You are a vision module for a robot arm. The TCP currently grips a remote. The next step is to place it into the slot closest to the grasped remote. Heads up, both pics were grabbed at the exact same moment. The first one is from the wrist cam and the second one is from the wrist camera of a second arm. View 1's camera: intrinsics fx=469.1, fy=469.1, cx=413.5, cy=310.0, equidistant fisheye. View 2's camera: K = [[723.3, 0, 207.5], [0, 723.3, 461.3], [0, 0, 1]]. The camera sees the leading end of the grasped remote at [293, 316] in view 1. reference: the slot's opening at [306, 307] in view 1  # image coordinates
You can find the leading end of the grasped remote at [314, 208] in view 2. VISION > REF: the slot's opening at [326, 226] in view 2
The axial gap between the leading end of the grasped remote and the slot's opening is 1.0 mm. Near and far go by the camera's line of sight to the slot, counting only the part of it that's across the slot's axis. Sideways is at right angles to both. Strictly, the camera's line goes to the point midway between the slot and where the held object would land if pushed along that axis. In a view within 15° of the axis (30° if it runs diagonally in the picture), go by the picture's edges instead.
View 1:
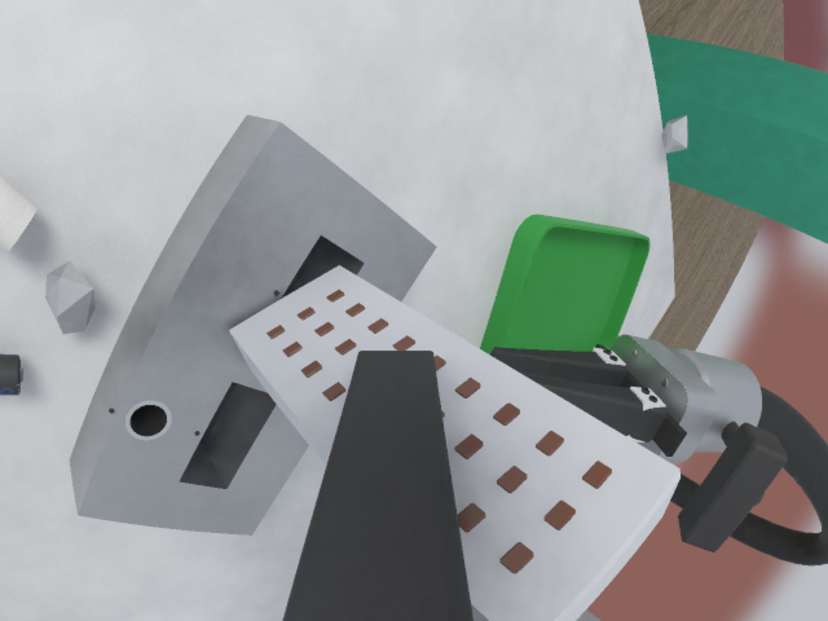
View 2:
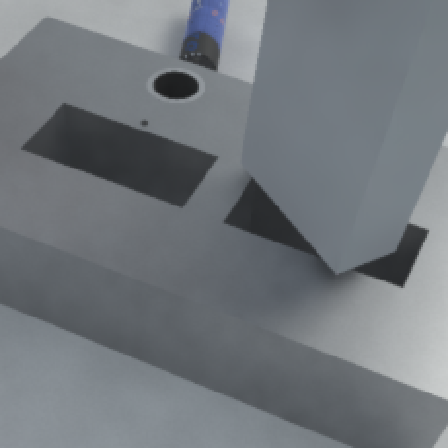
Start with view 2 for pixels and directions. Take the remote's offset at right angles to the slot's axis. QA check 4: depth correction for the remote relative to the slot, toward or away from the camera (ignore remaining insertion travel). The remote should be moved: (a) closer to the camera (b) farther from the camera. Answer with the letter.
a
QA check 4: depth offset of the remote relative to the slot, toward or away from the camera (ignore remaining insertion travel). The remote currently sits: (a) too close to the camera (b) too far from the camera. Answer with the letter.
b
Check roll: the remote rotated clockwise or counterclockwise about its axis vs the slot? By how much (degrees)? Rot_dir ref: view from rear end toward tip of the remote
Clockwise, 35°
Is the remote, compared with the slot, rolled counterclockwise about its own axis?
No
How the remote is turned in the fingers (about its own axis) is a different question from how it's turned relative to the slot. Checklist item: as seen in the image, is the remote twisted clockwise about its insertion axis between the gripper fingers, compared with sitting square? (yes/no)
No
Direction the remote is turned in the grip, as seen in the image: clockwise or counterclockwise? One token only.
counterclockwise
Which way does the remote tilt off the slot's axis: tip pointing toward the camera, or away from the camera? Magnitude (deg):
Toward, 1°
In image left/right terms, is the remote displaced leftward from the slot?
Yes
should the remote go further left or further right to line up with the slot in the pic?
further right
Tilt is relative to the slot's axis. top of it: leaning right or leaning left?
right
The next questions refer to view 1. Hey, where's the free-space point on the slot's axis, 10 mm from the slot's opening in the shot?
[319, 320]
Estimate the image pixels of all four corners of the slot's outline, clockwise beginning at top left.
[320, 234], [364, 263], [295, 372], [247, 355]
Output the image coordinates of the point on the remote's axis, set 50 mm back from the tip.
[373, 387]
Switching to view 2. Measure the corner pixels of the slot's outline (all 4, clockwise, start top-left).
[257, 170], [429, 229], [403, 288], [222, 222]
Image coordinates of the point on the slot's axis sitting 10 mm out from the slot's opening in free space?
[334, 194]
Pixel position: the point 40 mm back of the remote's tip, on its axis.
[358, 57]
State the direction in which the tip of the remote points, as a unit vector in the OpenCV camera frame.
[-0.10, 0.50, 0.86]
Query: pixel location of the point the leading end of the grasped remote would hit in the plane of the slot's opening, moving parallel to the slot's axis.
[314, 211]
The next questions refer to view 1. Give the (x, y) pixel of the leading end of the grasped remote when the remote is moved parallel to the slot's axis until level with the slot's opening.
[292, 315]
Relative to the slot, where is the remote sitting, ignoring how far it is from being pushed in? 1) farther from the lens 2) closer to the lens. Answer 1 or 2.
2
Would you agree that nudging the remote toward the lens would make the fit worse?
Yes
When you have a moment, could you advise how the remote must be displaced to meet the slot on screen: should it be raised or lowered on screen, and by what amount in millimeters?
Raised, 6 mm
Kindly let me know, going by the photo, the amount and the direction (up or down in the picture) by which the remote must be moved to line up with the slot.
Up, 6 mm
